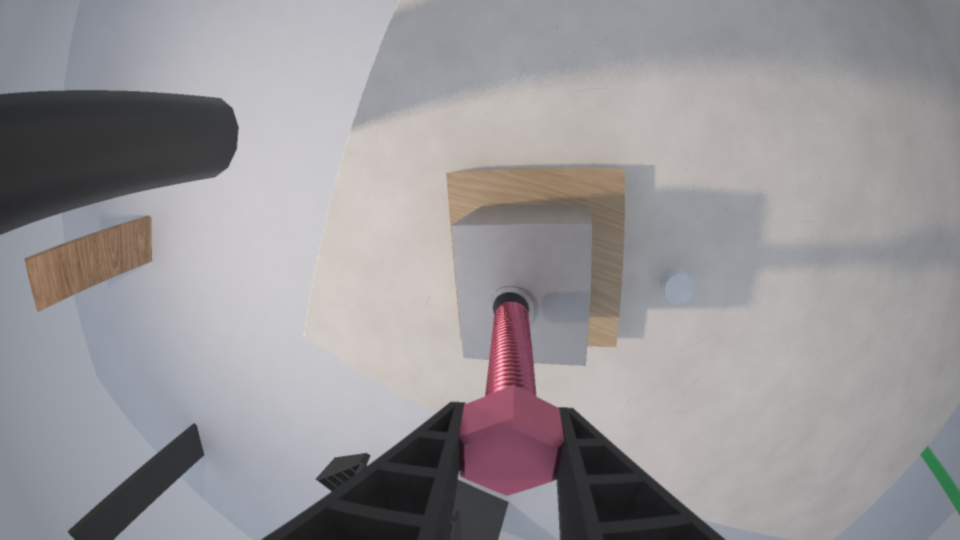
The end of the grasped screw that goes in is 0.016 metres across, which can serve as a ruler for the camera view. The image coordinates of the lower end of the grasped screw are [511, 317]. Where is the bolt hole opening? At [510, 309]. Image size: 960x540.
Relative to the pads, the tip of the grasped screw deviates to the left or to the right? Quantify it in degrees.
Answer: 0.0°
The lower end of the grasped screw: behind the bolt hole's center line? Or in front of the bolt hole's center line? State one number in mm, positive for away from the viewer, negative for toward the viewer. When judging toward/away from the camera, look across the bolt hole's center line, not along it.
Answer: -0.7
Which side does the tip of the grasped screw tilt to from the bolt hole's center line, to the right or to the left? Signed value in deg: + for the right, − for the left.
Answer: -9.2
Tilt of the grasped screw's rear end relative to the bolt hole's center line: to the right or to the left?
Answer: right
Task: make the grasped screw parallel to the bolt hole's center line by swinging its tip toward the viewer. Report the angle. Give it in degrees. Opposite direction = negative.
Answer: 5.1
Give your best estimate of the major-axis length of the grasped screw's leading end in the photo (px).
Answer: 32 px
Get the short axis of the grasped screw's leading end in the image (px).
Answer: 29 px
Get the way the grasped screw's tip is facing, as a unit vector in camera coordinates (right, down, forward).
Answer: [0.07, -0.29, 0.95]
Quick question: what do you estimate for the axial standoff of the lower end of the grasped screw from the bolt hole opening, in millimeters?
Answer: 8.7 mm
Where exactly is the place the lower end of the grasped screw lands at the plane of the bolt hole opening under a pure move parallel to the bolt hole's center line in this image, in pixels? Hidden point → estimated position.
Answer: [514, 309]
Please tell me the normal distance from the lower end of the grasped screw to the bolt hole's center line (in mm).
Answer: 1.8 mm
